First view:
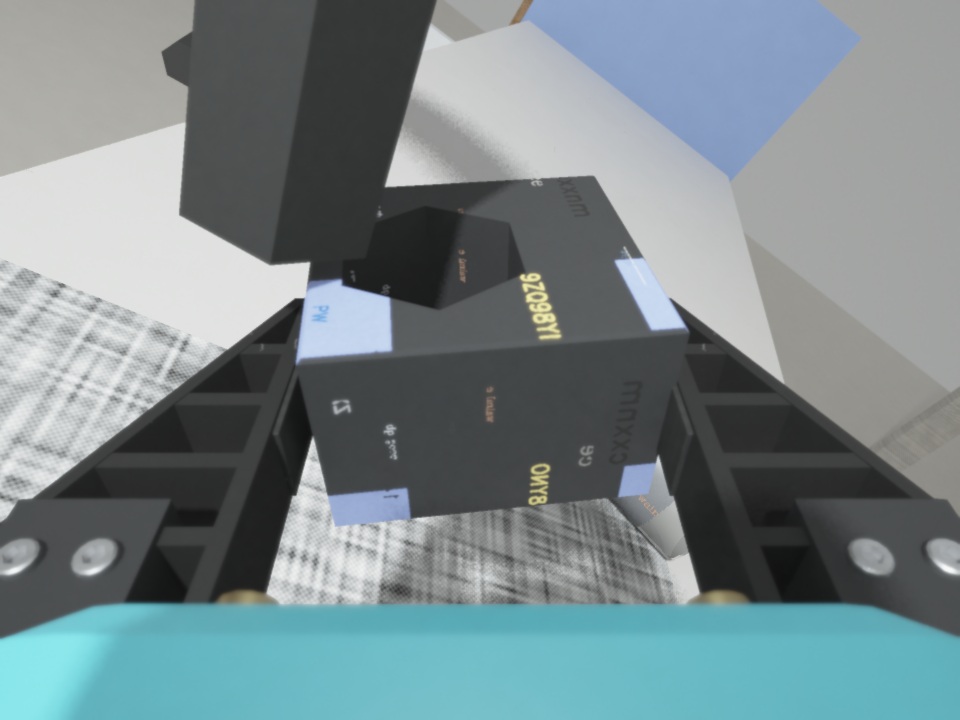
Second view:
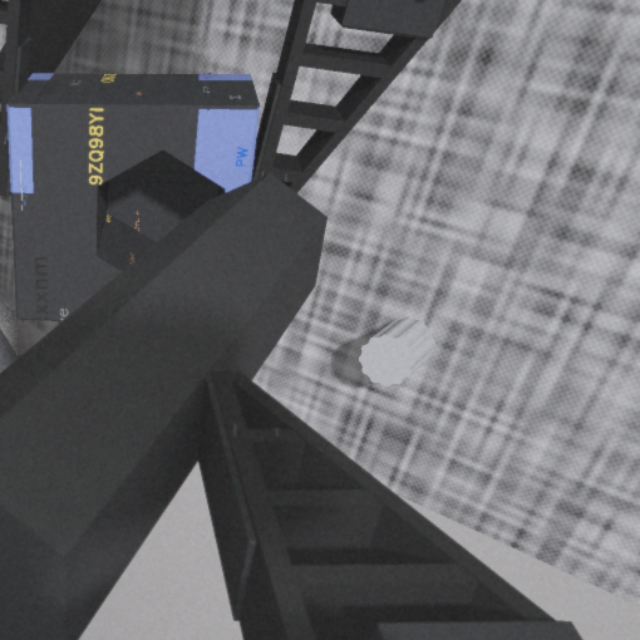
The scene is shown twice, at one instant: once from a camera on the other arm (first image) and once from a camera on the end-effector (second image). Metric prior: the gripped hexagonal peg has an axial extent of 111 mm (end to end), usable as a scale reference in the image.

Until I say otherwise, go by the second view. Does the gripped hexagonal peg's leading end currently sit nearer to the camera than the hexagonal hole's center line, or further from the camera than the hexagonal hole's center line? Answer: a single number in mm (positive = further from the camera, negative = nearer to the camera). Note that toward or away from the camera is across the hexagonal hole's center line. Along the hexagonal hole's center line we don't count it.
3.5
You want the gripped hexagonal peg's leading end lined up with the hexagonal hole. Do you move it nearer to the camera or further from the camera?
Nearer
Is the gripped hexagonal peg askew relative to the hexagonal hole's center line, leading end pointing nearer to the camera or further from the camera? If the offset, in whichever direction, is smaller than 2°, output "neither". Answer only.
Further
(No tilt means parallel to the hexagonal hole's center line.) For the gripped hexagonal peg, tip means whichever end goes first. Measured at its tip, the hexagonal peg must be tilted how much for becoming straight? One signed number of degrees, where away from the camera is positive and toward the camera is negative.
-3°
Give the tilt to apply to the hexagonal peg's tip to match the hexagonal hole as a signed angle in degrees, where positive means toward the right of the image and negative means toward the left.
-19°
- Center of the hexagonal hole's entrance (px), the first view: (431, 252)
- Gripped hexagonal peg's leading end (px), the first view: (281, 212)
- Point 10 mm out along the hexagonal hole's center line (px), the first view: (427, 190)
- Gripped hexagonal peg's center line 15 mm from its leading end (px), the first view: (299, 110)
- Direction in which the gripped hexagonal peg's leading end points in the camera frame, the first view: [-0.34, 0.74, 0.58]
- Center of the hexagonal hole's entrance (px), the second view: (158, 223)
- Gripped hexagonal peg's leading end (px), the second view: (260, 243)
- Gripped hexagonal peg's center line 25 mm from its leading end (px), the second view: (221, 286)
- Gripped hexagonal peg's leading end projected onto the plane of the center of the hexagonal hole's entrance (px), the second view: (258, 230)
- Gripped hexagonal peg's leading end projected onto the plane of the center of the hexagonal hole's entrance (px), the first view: (291, 258)
